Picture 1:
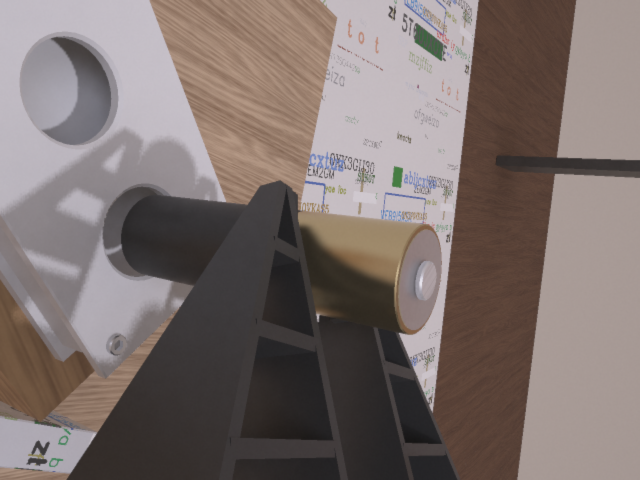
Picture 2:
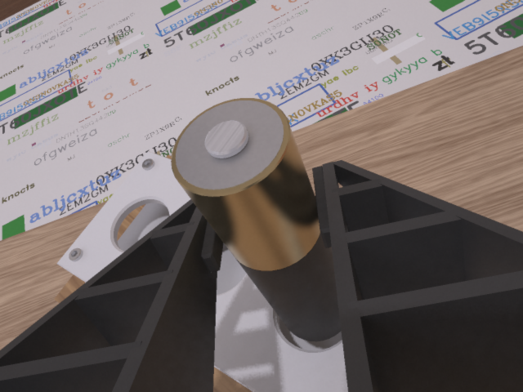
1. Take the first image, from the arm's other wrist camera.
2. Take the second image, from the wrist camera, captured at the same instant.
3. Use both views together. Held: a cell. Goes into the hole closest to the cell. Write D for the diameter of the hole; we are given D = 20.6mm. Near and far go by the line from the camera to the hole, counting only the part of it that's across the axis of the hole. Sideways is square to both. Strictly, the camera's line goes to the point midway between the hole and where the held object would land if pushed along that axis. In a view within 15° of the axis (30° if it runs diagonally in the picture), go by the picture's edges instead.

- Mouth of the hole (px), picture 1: [144, 232]
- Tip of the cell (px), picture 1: [154, 235]
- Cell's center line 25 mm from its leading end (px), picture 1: [237, 249]
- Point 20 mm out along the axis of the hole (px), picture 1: [208, 242]
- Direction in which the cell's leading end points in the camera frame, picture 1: [-0.83, -0.12, 0.54]
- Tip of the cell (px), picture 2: [316, 306]
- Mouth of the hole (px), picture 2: [314, 309]
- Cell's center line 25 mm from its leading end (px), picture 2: [293, 263]
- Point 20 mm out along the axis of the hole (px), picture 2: [296, 277]
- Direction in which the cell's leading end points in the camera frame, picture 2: [0.29, 0.55, 0.78]
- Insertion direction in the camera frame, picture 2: [0.29, 0.55, 0.78]
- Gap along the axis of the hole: 2.1 mm
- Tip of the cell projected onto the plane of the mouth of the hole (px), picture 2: [317, 309]
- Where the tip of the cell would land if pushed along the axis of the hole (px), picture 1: [147, 234]
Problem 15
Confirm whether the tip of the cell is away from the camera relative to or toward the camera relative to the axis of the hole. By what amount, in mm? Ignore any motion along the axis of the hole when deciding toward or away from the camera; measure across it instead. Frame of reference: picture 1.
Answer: 0.9 mm away
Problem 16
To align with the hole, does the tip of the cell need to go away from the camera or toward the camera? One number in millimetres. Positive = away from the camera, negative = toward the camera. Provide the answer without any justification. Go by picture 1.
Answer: -0.9
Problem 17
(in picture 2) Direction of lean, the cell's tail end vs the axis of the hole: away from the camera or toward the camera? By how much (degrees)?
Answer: 0°
